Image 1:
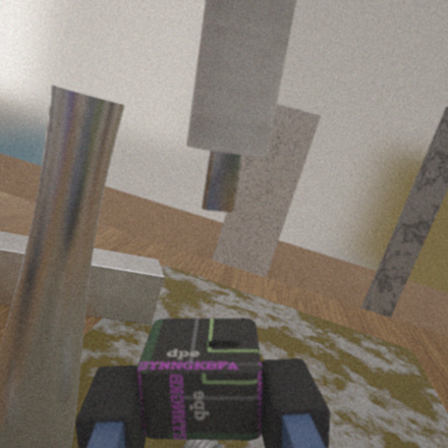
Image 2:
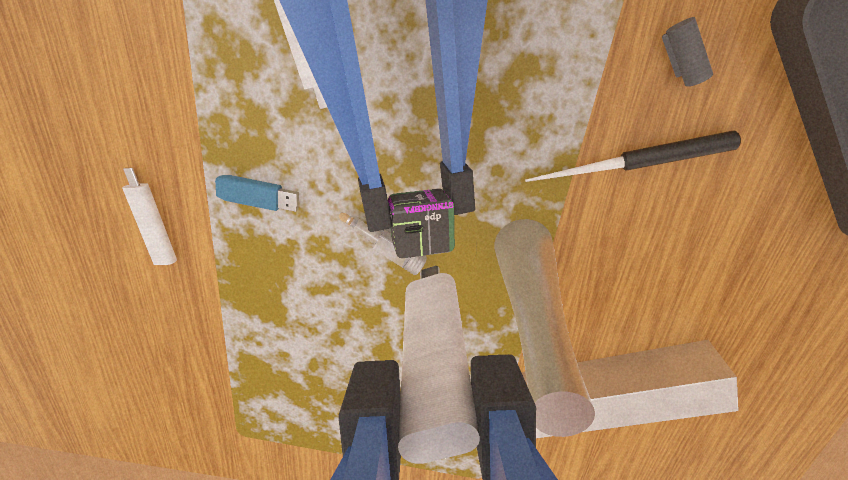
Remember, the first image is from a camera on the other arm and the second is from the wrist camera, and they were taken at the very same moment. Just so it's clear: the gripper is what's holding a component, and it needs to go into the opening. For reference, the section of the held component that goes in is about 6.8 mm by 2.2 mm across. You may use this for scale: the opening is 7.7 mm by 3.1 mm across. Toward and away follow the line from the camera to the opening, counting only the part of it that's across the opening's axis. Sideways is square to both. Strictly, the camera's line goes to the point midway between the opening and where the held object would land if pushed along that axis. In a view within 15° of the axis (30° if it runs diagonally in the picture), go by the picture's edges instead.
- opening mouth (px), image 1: [221, 343]
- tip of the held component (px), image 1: [217, 210]
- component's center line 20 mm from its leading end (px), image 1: [233, 108]
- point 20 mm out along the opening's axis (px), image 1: [218, 254]
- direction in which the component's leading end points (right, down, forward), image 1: [-0.14, 0.94, 0.30]
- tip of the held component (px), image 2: [429, 270]
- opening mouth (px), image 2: [414, 229]
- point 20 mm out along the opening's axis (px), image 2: [424, 251]
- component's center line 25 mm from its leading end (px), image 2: [431, 312]
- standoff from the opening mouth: 29 mm
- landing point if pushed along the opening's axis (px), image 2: [415, 236]
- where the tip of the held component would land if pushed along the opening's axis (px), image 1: [221, 335]
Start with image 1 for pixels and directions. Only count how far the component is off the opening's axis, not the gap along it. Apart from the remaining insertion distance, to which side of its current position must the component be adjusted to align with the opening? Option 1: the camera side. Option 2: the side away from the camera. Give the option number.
1
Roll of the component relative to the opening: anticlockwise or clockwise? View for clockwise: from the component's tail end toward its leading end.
anticlockwise
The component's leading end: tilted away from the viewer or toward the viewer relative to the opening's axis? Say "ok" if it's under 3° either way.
ok
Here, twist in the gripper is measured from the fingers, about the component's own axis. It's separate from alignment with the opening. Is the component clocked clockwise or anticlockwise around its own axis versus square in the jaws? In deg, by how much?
16° anticlockwise
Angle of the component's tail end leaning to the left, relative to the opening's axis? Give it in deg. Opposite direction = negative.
-11
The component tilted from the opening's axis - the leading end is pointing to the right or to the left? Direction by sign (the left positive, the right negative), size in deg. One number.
+11
